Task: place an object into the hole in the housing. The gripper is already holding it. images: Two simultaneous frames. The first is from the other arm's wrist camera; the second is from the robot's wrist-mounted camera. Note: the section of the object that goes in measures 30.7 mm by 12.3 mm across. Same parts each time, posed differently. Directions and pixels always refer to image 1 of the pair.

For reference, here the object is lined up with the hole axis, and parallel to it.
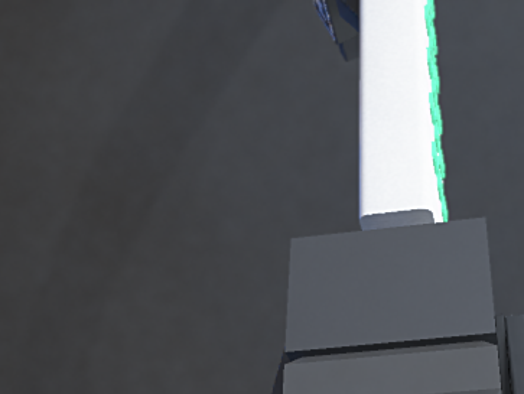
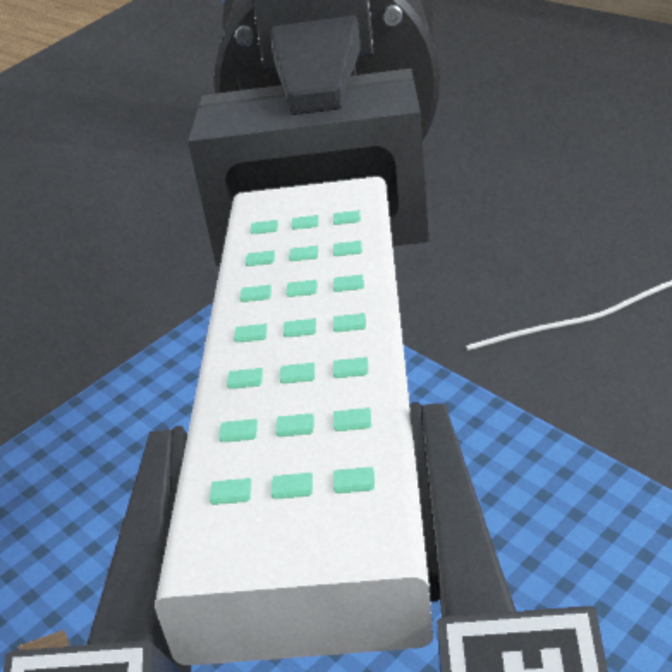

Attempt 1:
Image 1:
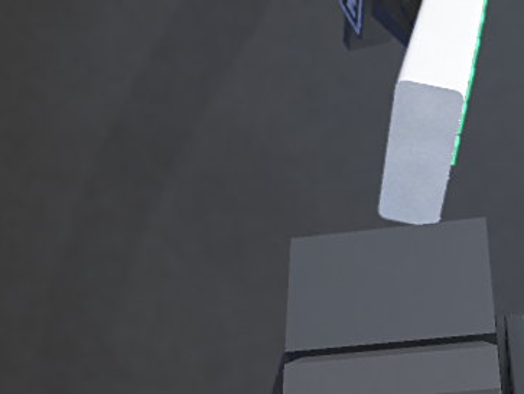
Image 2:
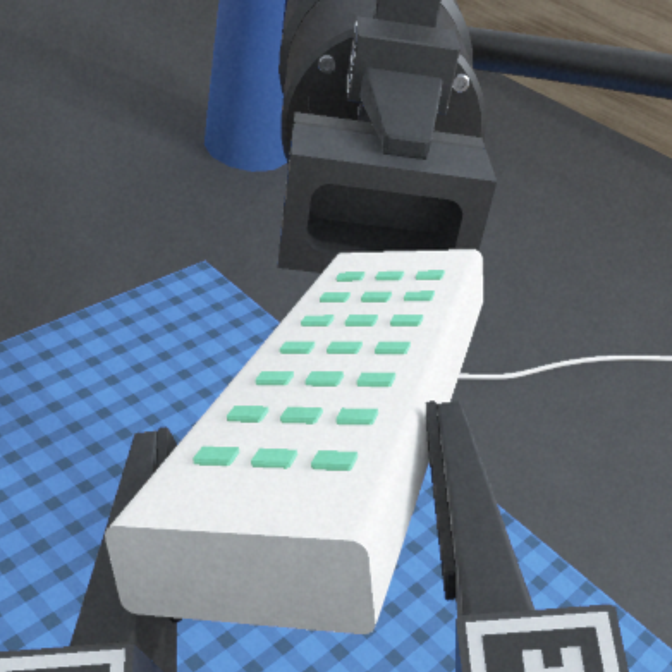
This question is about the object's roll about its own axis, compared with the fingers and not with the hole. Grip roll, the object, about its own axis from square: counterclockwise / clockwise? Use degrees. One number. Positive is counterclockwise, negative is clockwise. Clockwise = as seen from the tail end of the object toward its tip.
-1

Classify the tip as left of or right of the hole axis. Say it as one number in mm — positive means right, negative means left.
2.6

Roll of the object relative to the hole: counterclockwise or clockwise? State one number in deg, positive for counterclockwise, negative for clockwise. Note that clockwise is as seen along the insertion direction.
15

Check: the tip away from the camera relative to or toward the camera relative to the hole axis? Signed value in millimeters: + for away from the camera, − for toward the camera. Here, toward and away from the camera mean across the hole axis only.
-3.5
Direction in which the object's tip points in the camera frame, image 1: [-0.15, 0.73, -0.67]

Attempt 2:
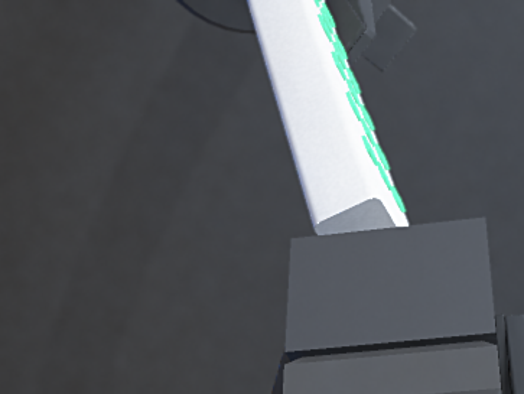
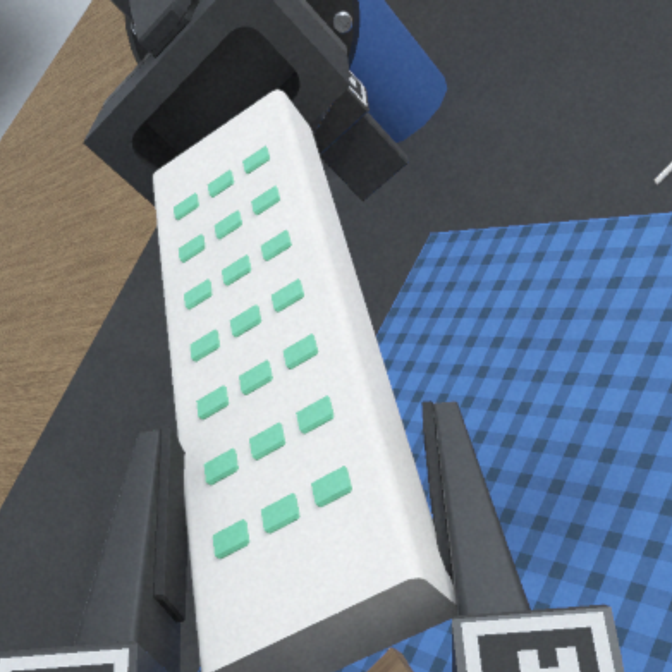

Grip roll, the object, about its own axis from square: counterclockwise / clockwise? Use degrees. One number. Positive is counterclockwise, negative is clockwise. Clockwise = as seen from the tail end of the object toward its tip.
24

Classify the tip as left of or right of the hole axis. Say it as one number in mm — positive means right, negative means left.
-5.6

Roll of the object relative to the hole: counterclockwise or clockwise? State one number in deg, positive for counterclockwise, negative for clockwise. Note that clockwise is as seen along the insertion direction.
-10

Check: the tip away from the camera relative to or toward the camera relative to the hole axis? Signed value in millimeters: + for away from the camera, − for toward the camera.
0.6
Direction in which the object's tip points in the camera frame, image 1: [0.28, 0.82, -0.50]

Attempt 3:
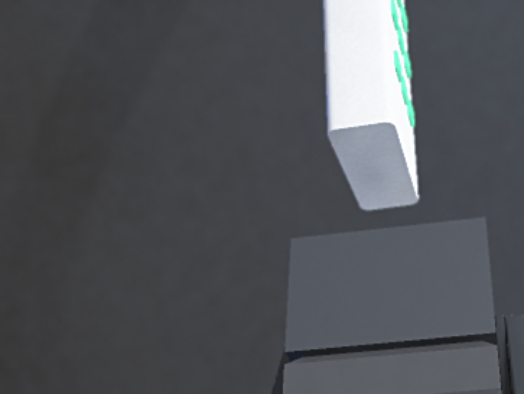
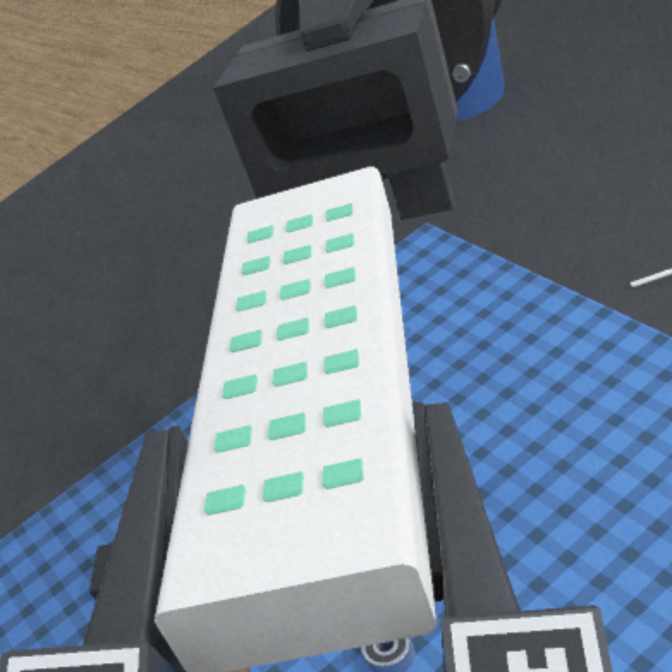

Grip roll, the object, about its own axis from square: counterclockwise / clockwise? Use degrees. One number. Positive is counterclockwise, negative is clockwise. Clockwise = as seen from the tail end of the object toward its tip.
10

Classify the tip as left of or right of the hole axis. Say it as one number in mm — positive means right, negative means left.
-5.5

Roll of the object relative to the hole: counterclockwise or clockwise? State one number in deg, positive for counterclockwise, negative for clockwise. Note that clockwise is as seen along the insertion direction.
-1

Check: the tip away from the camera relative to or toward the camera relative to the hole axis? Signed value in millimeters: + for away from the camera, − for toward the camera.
0.8
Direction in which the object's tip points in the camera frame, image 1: [0.06, 0.95, -0.31]
